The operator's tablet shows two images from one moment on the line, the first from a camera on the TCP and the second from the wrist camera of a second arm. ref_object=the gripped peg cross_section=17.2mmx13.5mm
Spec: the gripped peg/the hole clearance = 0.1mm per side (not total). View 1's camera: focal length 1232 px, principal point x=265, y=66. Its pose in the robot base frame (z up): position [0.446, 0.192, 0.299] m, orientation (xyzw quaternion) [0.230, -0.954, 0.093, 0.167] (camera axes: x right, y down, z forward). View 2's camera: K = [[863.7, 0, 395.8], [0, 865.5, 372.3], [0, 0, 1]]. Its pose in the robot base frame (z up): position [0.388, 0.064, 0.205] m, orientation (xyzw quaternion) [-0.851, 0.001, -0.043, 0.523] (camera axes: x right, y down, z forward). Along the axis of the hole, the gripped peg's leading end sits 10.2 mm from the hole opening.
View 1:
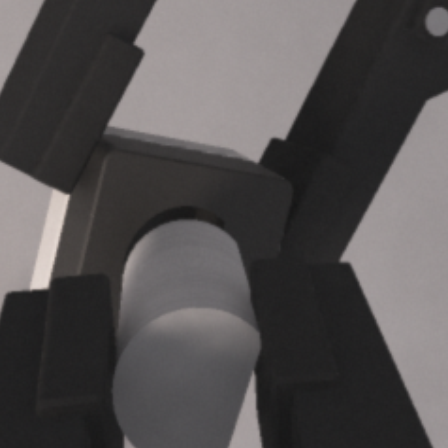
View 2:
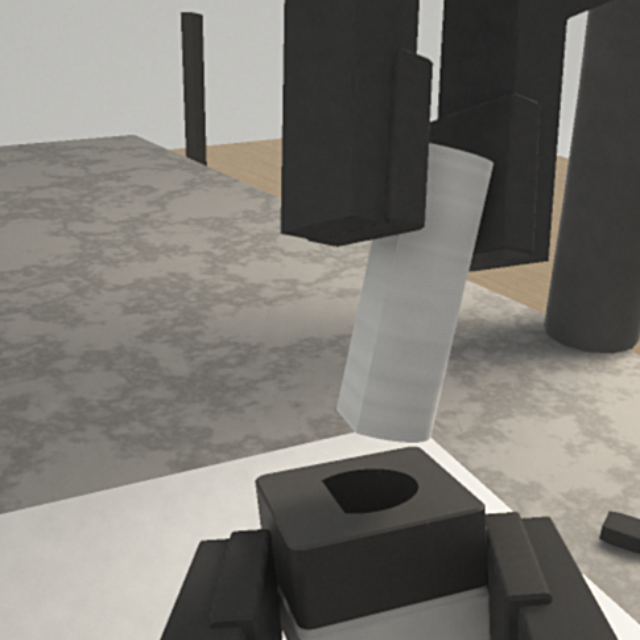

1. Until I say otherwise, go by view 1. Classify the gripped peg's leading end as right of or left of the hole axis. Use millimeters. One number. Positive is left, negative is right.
2.7

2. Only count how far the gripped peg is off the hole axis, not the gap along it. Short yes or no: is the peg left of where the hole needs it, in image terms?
Yes

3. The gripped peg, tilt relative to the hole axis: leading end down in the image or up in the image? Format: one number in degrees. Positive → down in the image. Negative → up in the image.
3.6

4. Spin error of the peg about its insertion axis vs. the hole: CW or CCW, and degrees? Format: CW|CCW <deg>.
CW 3.9

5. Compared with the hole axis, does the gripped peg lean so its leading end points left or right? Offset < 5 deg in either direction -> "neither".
right

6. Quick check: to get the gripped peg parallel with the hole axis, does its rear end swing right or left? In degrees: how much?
17.3 deg right

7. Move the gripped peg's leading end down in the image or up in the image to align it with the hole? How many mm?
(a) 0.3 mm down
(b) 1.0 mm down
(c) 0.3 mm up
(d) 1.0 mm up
b

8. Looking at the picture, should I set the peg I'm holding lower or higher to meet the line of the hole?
lower
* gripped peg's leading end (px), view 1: x=186, y=282
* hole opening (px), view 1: x=181, y=265
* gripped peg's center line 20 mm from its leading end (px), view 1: x=190, y=326
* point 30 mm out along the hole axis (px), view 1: x=260, y=335
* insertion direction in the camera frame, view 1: [-0.38, -0.14, 0.91]
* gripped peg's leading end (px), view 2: x=376, y=425
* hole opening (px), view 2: x=363, y=489
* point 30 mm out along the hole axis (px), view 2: x=346, y=301
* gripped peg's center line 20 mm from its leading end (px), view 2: x=403, y=298
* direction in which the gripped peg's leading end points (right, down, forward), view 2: [-0.21, 0.97, 0.15]
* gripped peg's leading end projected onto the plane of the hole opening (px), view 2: x=381, y=486
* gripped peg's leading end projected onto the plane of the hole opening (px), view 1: x=163, y=261
